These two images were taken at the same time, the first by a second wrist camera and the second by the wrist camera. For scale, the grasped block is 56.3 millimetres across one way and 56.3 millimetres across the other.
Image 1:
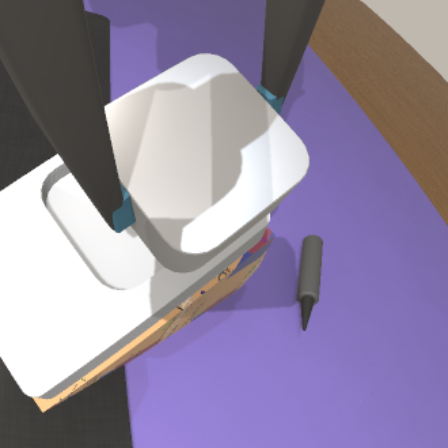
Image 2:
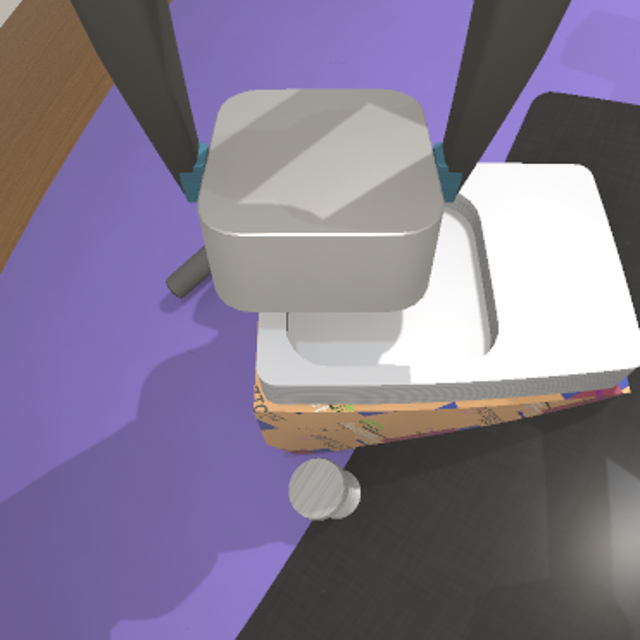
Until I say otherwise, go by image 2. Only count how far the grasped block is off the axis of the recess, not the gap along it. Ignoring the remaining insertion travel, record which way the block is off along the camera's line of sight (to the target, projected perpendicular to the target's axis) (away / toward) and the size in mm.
Away, 7.2 mm
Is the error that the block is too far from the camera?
Yes
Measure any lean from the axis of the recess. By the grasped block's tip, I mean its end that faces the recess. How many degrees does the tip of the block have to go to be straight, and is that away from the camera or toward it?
9°, away from the camera
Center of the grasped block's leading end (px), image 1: [189, 178]
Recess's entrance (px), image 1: [132, 196]
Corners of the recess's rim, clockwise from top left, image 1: [30, 184], [149, 109], [242, 208], [115, 303]
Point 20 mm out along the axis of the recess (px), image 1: [128, 169]
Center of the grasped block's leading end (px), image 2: [321, 231]
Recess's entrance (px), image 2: [390, 269]
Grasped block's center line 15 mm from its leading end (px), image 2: [321, 192]
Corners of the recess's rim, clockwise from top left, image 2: [290, 188], [474, 188], [504, 361], [284, 366]
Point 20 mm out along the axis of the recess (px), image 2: [398, 229]
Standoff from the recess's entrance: 5.7 mm
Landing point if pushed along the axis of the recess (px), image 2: [321, 241]
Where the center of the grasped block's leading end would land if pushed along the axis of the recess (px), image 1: [189, 185]
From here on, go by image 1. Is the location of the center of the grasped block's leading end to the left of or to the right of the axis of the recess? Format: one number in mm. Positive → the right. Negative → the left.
21.3
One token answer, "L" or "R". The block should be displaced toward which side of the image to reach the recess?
L
